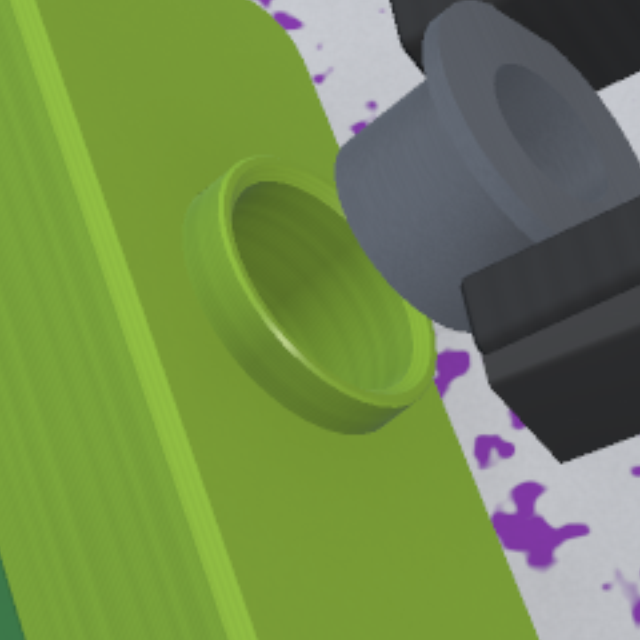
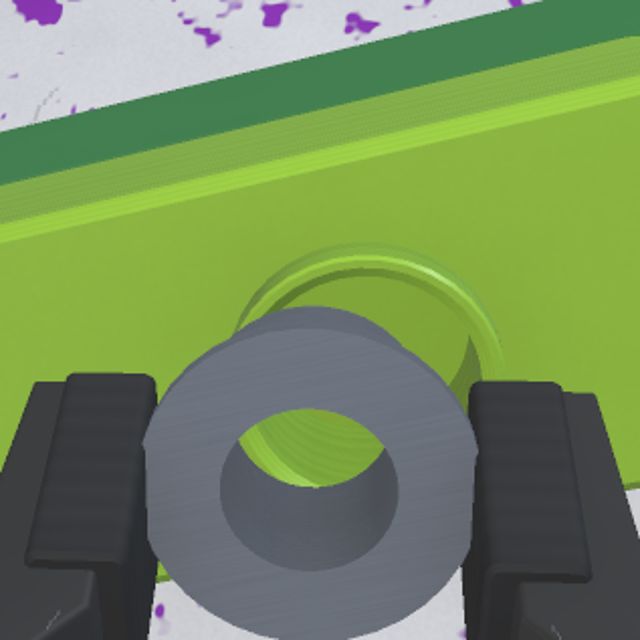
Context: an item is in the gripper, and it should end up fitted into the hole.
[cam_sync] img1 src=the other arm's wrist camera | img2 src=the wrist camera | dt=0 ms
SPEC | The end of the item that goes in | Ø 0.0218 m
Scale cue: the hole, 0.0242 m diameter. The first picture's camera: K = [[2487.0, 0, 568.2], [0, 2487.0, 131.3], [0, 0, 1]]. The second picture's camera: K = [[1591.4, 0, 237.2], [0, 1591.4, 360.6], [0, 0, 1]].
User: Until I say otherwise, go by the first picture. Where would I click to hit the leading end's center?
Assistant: [418, 233]

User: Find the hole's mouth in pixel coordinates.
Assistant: [333, 276]

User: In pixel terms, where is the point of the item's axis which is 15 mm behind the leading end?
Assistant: [536, 144]

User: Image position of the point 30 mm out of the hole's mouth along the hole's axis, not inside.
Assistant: [556, 101]

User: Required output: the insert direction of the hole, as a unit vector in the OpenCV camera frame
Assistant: [-0.73, 0.56, 0.39]

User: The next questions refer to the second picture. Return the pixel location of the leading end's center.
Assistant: [312, 414]

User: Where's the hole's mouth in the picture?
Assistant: [365, 392]

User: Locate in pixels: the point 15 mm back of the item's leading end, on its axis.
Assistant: [309, 482]

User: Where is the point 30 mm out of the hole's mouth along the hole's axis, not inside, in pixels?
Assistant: [369, 518]

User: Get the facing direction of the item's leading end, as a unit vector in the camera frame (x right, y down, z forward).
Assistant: [0.06, -0.36, 0.93]

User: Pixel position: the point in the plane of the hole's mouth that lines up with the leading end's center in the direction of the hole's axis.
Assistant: [315, 366]

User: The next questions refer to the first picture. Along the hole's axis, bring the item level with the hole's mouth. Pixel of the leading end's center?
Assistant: [321, 309]

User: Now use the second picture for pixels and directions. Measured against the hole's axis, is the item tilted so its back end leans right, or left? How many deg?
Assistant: 0°

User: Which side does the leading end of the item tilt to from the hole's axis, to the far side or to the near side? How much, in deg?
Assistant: near side, 1°

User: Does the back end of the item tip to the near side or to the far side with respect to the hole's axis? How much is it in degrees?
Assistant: far side, 1°

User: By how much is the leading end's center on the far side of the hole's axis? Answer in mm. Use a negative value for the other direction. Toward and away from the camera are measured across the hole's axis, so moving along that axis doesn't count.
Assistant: -2.8

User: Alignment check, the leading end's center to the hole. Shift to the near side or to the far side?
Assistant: far side

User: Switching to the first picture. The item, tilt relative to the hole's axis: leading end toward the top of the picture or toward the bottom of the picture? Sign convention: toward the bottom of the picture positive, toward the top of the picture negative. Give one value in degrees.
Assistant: -1
